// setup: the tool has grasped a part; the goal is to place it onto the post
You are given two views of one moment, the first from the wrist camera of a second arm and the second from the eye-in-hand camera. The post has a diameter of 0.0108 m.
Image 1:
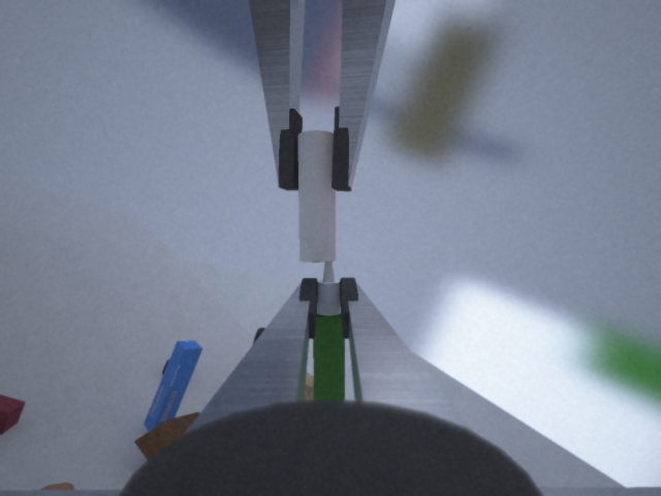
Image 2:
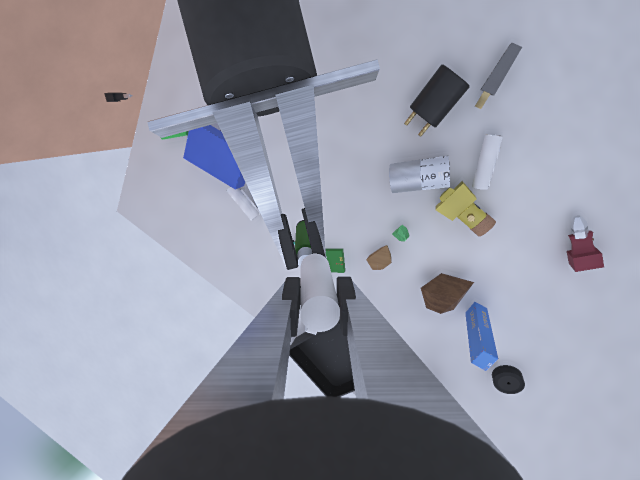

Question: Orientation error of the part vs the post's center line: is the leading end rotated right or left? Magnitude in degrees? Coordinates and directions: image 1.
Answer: 0°
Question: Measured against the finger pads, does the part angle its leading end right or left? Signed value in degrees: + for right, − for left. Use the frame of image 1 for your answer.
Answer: 3
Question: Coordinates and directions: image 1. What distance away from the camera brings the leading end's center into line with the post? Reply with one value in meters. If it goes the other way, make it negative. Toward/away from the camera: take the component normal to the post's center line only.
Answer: -0.0007
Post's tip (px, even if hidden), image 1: (328,261)
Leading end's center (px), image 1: (317,260)
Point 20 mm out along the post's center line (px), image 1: (328,215)
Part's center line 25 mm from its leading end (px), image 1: (317,203)
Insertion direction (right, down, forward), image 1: [0.01, 1.00, 0.08]
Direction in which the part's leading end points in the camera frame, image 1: [0.01, 1.00, 0.08]
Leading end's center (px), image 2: (314,267)
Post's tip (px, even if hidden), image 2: (306,268)
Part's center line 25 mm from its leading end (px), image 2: (317,285)
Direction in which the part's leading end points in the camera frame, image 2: [-0.05, -0.30, 0.95]
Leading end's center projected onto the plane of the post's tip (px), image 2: (314,267)
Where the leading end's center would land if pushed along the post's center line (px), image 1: (317,260)
